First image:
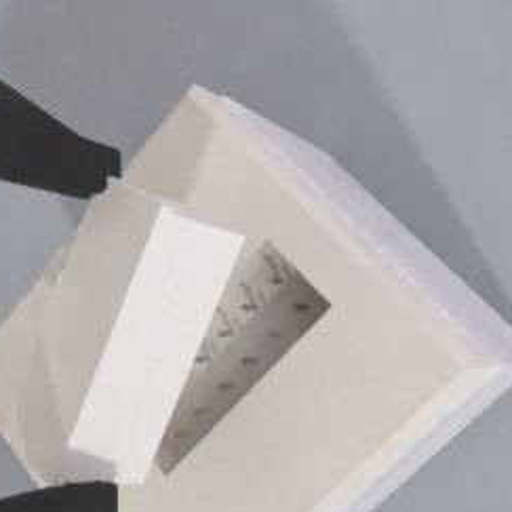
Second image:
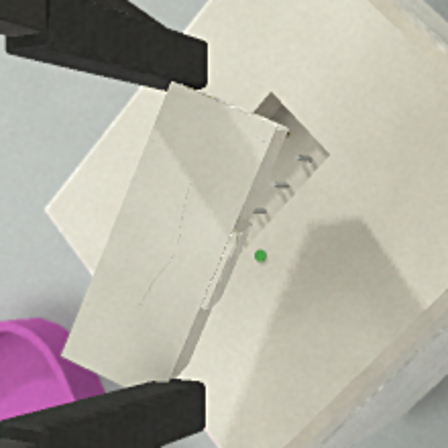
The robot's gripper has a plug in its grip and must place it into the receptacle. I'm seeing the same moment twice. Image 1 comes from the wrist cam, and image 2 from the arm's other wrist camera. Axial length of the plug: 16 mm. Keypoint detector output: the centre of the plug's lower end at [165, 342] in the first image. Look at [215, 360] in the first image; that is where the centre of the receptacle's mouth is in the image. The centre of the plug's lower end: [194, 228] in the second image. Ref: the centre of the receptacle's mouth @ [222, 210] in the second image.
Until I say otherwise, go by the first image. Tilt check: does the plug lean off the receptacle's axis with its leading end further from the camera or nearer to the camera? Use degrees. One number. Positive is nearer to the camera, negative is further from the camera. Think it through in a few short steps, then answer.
Leading end at [165, 342]
10 mm back along its center line: [112, 333]
If it were straight, that would be at [129, 343]
The difference has a component of 19.3 px further from the camera
At about 6.1 px/mm, that's 19.3 / 6.1 = 3.2 mm
Its tail end leans asin(3.2 / 10) = 19° that way, so its leading end points nearer to the camera
Answer: +19

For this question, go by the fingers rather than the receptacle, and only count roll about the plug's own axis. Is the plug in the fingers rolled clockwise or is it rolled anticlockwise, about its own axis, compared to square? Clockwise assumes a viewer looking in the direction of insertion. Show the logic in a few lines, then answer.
Across its leading end, its midline runs from [118, 458] to [215, 220]
Square in the fingers, that would run from [151, 476] to [178, 214]
So it's rolled about 24° clockwise
Answer: Clockwise

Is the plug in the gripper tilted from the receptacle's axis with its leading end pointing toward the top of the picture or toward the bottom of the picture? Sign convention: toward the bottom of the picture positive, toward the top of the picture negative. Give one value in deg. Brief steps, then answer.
Leading end at [165, 342]
10 mm back along its center line: [112, 333]
If it were straight, that would be at [129, 343]
The difference has a component of 10.8 px toward the top of the picture
At about 7.2 px/mm, that's 10.8 / 7.2 = 1.5 mm
Its tail end leans asin(1.5 / 10) = 9° that way, so its leading end points toward the bottom of the picture
Answer: +9

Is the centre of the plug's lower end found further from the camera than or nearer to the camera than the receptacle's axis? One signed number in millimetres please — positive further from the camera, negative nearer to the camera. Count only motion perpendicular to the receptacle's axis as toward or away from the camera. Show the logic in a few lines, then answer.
The first image: leading end at [165, 342], receptacle at [215, 360]
The second image: leading end at [194, 228], receptacle at [222, 210]
Let g be the gap along the axis, d the offset away from the first image's camera, and s the offset downward in the first image
s ≈ -3.1 mm
In the first image it looks 7.2 mm out along the axis: 0.44 g + 0.9 d + 0.02 s = 7.2
In the second image it looks 4.2 mm out along the axis: 0.52 g - 0.85 d + 0.07 s = 4.2
Solving: g = 12.1 mm, d = 2.2 mm
Answer: +2.2

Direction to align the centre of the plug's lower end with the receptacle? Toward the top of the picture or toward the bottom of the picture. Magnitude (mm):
Down, 3.1 mm

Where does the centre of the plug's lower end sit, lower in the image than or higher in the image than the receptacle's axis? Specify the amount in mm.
Higher, 3.1 mm

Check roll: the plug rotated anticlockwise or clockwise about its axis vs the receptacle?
Anticlockwise
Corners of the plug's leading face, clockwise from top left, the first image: [185, 205], [247, 237], [144, 483], [94, 434]
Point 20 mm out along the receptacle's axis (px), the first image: [152, 364]
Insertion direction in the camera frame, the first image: [0.49, 0.05, 0.87]
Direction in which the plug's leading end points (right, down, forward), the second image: [0.18, -0.08, 0.98]
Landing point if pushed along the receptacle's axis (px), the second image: [235, 228]
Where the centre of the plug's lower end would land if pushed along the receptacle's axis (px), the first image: [202, 341]

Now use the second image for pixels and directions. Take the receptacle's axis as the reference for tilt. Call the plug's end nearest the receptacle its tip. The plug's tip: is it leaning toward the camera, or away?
away
